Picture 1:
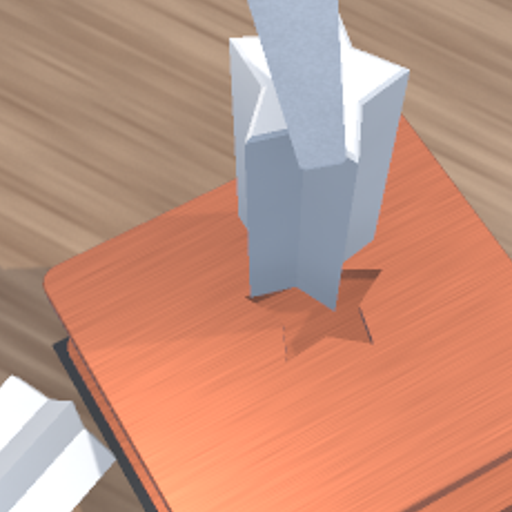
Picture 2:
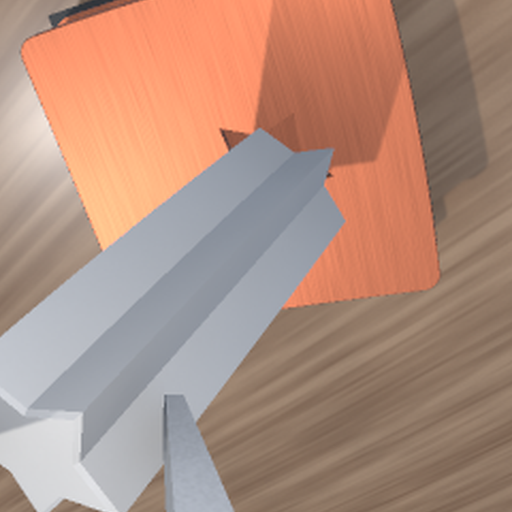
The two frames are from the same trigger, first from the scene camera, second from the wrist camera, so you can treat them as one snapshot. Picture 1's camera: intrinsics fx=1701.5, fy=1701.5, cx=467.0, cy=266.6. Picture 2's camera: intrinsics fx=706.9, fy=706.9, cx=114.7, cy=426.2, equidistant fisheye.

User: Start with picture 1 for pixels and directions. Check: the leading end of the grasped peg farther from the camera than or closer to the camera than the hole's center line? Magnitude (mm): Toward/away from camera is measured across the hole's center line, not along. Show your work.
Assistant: Picture 1: tip at [302, 249], hole at [318, 301]
Picture 2: tip at [291, 184], hole at [269, 168]
Let g be the gap along the axis, d the offset away from picture 1's camera, and s the offset to the right in picture 1
s ≈ -2.0 mm
In picture 1 it looks 12.2 mm out along the axis: 0.52 g + 0.86 d = 12.2
In picture 2 it looks 6.1 mm across the axis (right is positive): 1.0 d + 0.04 s = 6.1
Solving: g = 13.2 mm, d = 6.2 mm
Answer: 6.2 mm farther

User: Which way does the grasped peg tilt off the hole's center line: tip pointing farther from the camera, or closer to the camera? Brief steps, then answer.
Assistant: Tip at [302, 249]
50 mm back along its center line: [307, 181]
If it were straight, that would be at [284, 116]
The difference has a component of 60.1 px closer to the camera
At about 4.03 px/mm, that's 60.1 / 4.03 = 14.9 mm
Its rear end leans asin(14.9 / 50) = 17° that way, so its tip points farther from the camera
Answer: farther

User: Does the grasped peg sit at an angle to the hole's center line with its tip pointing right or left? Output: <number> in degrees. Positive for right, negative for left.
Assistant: -3

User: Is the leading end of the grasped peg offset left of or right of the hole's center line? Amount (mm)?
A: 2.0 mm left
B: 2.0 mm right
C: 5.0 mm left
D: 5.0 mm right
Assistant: A

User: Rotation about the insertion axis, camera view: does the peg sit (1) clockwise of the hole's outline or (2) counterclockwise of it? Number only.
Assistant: 1

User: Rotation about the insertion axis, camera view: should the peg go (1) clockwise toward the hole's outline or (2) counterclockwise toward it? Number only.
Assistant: 2

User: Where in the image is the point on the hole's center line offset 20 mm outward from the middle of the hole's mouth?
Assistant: [312, 255]

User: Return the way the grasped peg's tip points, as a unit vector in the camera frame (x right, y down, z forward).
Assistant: [-0.11, 0.26, 0.96]

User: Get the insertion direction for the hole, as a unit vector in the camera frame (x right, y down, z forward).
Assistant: [-0.01, 0.53, 0.85]

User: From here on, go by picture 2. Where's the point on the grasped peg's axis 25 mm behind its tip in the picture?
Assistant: [252, 223]

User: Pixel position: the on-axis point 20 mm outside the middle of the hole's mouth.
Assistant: [263, 197]

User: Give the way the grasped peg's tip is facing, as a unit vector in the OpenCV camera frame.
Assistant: [0.53, -0.61, 0.58]

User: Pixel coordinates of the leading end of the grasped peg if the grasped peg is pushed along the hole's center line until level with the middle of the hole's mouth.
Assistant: [293, 165]

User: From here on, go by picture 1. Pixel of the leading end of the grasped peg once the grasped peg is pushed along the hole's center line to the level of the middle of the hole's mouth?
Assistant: [306, 280]

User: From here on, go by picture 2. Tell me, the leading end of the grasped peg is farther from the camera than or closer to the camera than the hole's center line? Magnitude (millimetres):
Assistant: 2.0 mm closer

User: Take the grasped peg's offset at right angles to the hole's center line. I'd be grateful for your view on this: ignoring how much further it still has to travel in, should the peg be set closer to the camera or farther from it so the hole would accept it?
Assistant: farther
